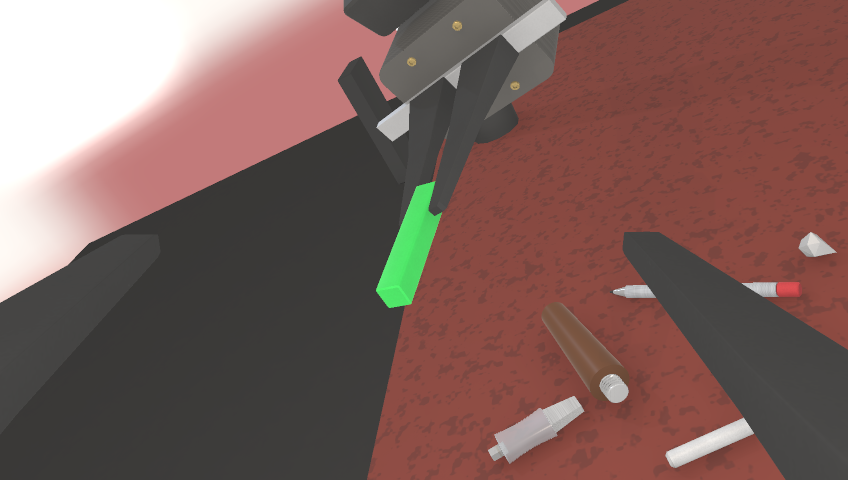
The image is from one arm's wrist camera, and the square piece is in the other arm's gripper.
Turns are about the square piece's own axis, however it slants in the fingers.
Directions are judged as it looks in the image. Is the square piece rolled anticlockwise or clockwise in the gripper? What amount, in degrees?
16.4° clockwise

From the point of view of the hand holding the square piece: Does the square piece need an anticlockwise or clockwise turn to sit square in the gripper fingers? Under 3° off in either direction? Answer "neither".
clockwise

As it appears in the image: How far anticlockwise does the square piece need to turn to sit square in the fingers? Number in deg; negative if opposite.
16.4

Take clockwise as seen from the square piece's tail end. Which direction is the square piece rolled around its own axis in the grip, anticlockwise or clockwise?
anticlockwise
